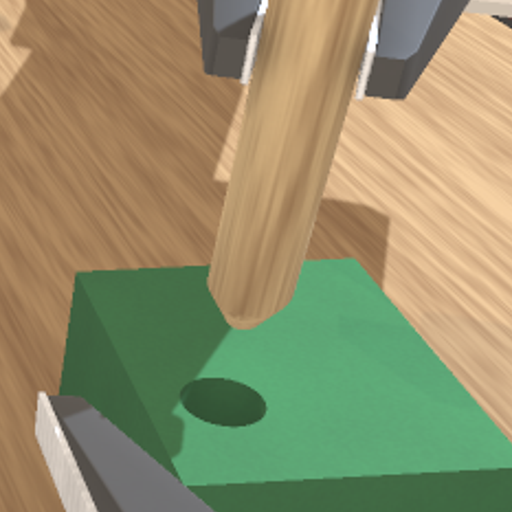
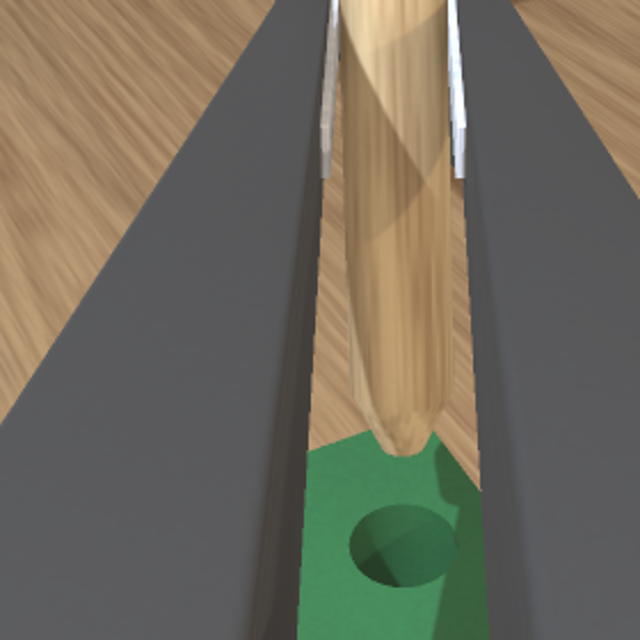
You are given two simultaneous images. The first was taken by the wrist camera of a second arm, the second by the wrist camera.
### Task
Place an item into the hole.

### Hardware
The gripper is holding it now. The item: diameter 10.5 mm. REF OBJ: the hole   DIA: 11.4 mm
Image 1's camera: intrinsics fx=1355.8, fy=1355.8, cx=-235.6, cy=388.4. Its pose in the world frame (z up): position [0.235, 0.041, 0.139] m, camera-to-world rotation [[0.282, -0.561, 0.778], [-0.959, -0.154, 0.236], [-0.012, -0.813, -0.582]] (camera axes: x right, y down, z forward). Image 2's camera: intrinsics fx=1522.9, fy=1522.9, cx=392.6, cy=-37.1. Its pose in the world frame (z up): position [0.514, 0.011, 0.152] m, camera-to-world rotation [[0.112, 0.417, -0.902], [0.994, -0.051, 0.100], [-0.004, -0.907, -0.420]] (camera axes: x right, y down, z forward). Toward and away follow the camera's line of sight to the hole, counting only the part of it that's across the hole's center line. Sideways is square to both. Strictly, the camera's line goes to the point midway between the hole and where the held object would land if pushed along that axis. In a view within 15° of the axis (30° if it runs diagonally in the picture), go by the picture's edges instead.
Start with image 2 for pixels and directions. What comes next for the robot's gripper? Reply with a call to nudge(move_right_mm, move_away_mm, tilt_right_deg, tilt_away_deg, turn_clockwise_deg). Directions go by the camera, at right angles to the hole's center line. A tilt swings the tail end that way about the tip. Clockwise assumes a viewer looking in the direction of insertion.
nudge(0.0, 0.2, 1, -16, 0)
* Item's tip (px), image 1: (242, 317)
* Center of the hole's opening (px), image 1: (222, 401)
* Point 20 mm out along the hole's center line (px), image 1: (251, 275)
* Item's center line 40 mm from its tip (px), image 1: (304, 71)
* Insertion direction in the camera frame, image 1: [0.01, 0.81, 0.58]
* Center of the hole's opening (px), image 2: (403, 544)
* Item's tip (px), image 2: (402, 446)
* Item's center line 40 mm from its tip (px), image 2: (394, 58)
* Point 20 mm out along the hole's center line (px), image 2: (403, 394)
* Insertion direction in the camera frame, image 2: [0.00, 0.91, 0.42]
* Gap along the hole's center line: 13.5 mm
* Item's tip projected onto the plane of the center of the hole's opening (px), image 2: (403, 545)
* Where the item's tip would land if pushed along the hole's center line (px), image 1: (223, 400)
